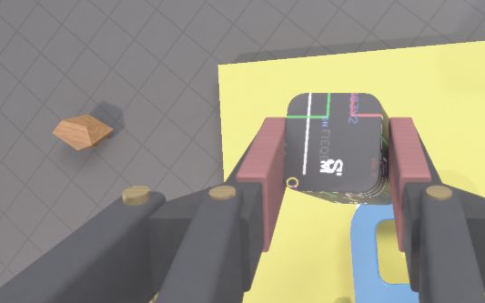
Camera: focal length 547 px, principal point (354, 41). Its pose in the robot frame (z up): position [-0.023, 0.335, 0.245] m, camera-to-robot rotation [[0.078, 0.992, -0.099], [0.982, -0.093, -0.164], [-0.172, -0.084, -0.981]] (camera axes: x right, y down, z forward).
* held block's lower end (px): (362, 164)
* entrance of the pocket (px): (408, 252)
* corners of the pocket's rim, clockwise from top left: (374, 221), (437, 218), (443, 284), (379, 285)
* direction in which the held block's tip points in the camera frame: [0.19, 0.34, 0.92]
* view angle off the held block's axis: 13°
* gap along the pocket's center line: 48 mm
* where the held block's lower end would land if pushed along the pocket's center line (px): (381, 148)

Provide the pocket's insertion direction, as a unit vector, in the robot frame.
[0.00, 0.00, -1.00]

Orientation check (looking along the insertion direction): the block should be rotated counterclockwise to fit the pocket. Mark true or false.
True

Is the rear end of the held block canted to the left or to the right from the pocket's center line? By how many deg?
left, 1°

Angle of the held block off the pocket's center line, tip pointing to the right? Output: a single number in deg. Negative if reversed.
+1

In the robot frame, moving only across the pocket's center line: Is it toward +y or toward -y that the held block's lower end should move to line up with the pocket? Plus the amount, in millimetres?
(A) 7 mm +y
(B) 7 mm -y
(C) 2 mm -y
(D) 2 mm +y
A

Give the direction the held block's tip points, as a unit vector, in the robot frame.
[0.26, 0.00, -0.96]

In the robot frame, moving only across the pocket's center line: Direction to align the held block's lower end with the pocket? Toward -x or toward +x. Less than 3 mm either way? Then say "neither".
+x

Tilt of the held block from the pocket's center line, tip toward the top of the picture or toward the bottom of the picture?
down

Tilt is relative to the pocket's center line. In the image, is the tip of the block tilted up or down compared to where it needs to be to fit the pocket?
down

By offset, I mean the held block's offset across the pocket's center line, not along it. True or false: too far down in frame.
False

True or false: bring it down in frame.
True
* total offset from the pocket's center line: 41 mm
